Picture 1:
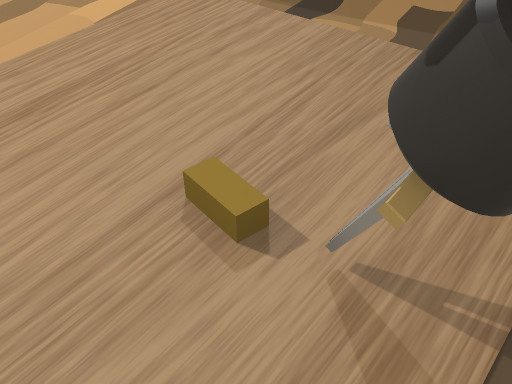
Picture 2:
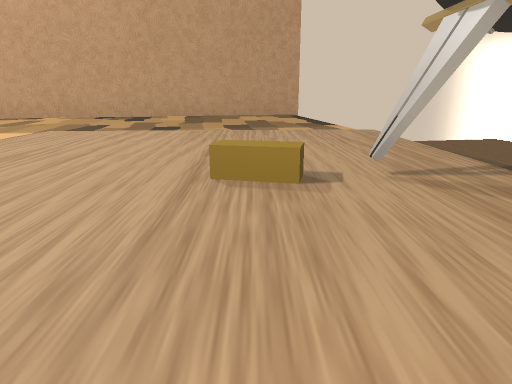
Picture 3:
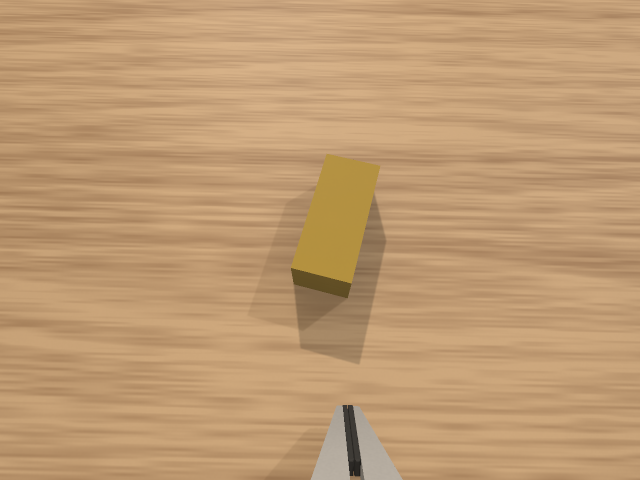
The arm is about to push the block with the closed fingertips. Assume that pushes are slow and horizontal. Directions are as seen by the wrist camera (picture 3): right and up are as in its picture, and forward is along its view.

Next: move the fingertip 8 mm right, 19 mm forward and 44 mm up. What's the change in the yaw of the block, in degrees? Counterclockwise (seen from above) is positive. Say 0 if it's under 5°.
0

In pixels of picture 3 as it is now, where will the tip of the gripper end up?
[363, 273]
